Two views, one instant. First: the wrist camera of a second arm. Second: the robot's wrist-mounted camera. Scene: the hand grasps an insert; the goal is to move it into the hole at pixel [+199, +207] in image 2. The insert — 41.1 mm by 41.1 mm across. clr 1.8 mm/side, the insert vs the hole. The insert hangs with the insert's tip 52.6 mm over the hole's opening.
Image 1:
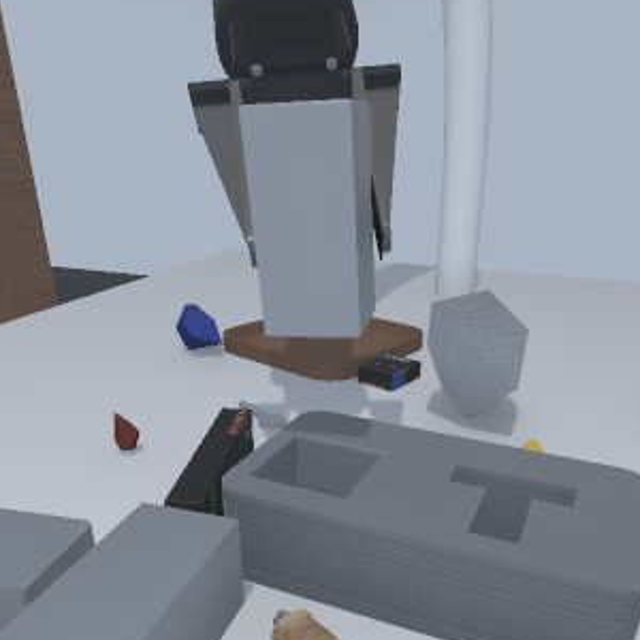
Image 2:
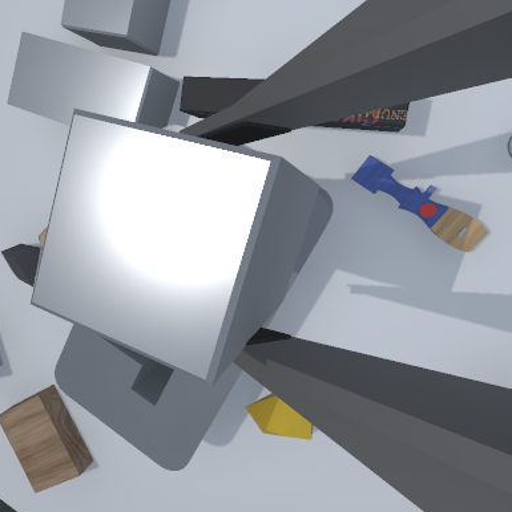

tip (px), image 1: [323, 324]
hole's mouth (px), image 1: [318, 462]
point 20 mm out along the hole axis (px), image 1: [318, 421]
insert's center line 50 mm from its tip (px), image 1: [314, 203]
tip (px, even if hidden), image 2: [243, 227]
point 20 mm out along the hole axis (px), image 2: [186, 210]
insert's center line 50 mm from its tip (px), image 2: [198, 232]
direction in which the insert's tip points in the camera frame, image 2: [0.40, -0.04, 0.91]
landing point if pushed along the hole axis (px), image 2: [269, 215]
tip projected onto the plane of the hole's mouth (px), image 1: [322, 431]
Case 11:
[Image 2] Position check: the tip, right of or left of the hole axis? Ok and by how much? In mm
right, 33.3 mm
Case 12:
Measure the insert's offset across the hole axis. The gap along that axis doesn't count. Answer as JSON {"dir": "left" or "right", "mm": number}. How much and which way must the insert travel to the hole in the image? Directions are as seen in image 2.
{"dir": "left", "mm": 33.3}
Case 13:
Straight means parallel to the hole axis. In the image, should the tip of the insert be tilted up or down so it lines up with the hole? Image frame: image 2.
up
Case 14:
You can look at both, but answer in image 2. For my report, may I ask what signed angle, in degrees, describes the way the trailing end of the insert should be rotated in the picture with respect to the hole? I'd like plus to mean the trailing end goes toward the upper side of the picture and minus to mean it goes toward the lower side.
-4.5°
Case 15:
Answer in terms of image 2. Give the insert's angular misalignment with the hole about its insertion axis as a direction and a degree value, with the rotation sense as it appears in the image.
anticlockwise 11.8 deg
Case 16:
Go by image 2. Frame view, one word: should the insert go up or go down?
up
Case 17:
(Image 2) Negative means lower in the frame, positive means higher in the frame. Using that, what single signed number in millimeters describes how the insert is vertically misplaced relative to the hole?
-2.4 mm
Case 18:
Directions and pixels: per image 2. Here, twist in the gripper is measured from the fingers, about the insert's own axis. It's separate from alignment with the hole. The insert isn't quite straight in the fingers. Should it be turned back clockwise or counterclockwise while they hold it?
It should be turned back counterclockwise, 17.1 degrees.
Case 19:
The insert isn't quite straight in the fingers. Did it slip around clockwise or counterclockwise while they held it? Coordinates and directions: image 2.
It slipped around clockwise, 17.1 degrees.
